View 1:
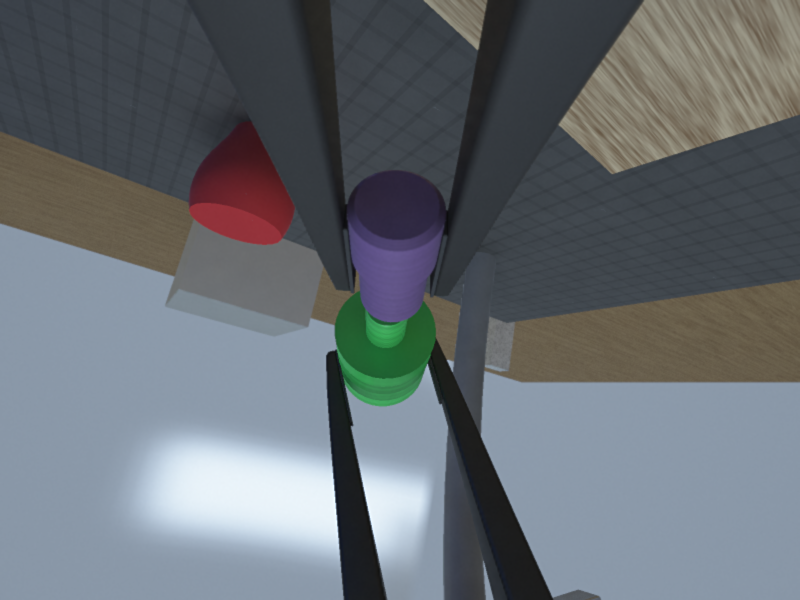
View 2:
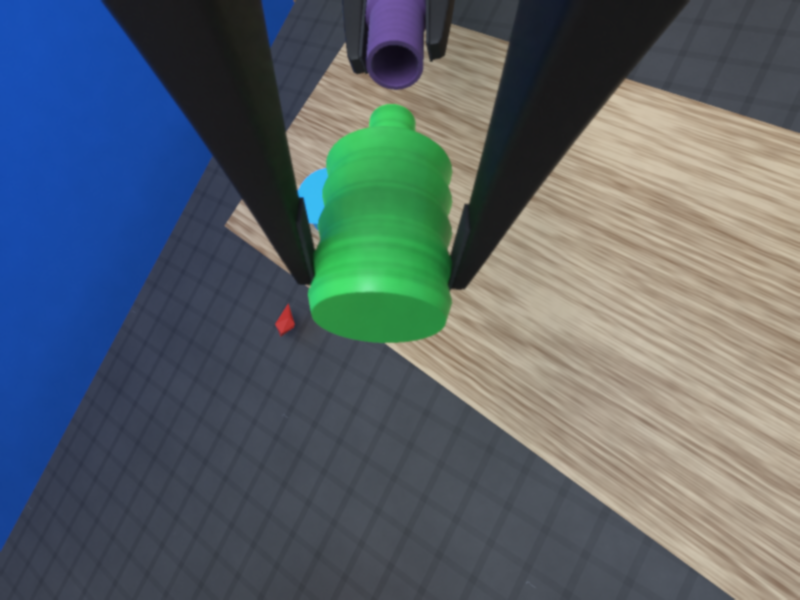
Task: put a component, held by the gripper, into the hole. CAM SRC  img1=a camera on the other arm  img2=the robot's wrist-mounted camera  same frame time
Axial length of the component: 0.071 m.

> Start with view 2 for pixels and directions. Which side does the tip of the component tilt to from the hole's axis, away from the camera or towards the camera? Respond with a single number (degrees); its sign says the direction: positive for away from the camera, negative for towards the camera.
0
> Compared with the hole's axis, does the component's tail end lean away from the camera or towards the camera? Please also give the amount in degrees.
0 degrees
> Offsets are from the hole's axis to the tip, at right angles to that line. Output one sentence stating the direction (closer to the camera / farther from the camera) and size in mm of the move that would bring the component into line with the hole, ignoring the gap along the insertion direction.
Move it 4.8 mm closer to the camera.
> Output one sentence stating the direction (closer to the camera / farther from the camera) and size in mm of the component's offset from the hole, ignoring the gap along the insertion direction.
The component is 4.8 mm farther from the camera.
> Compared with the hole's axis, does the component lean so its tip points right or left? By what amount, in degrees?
1 degree right
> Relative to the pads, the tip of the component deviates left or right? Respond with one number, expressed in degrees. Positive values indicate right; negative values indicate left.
2
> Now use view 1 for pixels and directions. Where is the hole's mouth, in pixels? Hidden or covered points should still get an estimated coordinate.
[392, 293]
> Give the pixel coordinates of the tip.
[387, 306]
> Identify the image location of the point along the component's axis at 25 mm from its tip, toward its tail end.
[385, 333]
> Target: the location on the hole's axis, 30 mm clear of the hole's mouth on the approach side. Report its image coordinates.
[390, 330]
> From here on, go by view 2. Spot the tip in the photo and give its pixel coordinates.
[392, 121]
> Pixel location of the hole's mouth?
[394, 66]
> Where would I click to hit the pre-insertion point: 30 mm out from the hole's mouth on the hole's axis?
[392, 134]
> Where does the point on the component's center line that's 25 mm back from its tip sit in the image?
[388, 182]
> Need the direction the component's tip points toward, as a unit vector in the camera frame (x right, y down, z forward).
[0.04, -0.91, 0.41]
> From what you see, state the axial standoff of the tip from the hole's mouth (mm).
19.6
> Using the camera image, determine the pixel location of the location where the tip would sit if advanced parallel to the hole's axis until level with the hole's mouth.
[394, 78]
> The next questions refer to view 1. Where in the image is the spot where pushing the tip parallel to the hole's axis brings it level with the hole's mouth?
[388, 279]
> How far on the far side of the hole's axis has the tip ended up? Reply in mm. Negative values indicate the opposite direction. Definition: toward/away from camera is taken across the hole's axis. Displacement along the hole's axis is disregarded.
4.6
